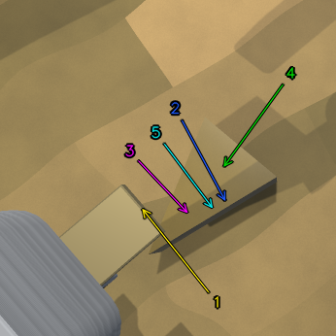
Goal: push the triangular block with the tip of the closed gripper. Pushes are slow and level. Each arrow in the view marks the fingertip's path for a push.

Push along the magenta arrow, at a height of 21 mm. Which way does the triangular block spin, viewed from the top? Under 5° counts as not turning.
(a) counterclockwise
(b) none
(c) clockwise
a
